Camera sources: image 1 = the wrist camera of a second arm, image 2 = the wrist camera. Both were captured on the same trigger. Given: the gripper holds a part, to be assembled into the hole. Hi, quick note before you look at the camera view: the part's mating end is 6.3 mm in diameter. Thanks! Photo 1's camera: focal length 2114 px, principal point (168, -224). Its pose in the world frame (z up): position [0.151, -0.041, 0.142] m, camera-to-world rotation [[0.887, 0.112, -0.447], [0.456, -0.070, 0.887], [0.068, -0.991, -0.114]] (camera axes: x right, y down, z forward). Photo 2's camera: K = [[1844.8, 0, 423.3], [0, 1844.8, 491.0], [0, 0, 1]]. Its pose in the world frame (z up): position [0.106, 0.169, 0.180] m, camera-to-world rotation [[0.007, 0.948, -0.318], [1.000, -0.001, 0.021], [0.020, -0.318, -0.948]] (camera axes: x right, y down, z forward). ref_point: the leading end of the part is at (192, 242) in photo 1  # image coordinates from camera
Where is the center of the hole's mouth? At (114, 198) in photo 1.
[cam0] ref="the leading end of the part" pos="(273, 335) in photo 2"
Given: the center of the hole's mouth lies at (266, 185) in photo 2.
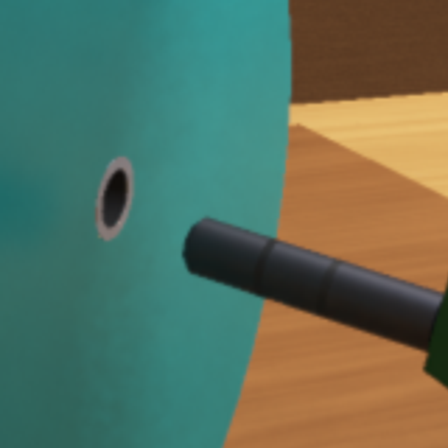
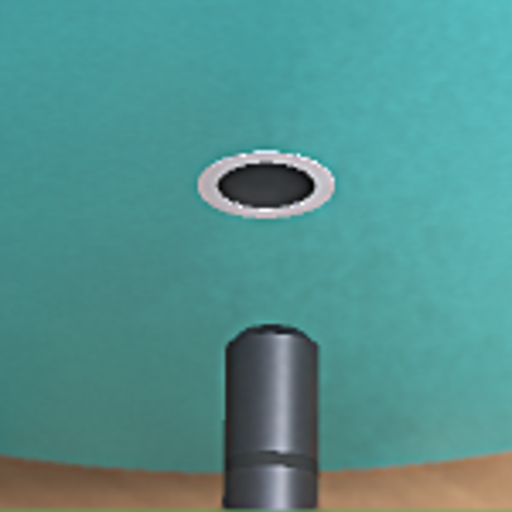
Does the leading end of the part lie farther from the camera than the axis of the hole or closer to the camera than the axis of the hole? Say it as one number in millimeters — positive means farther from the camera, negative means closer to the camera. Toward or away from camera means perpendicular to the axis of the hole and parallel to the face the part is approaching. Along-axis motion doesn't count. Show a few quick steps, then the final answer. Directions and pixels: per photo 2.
Photo 2: tip at (273, 335), hole at (266, 185)
Photo 1: tip at (192, 242), hole at (114, 198)
Let g be the gap along the axis, d the offset away from photo 2's camera, and s the offset to the right in photo 2
s ≈ 0.3 mm
In photo 2 it looks 10.0 mm out along the axis: 0.88 g + 0.47 d = 10.0
In photo 1 it looks 2.9 mm across the axis (down is positive): 0.96 d - 0.29 s = 2.9
Solving: g = 9.7 mm, d = 3.1 mm
Answer: 3.1

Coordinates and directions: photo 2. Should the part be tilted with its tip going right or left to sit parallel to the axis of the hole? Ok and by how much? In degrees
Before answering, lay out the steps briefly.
Tip at (273, 335)
10 mm back along its center line: (270, 478)
If it were straight, that would be at (275, 474)
The difference has a component of 5.0 px left
At about 15.12 px/mm, that's 5.0 / 15.12 = 0.3 mm
Its rear end leans asin(0.3 / 10) = 2° that way, so its tip points right
Answer: left, 2°

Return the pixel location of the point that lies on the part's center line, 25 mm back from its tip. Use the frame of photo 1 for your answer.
(403, 312)

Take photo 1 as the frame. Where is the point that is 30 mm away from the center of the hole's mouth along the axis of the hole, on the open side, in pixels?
(369, 253)

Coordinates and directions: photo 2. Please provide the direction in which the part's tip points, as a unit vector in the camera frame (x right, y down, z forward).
[0.00, -0.97, 0.24]

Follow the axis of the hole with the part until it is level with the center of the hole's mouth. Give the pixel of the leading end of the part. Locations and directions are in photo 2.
(270, 207)

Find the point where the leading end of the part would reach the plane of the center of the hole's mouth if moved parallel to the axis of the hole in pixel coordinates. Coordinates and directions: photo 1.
(113, 225)

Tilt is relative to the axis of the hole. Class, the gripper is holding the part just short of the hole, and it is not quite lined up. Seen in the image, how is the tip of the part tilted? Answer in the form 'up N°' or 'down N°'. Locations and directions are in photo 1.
up 5°

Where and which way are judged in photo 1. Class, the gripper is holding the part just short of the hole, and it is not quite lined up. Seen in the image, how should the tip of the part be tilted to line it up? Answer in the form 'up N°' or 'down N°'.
down 5°
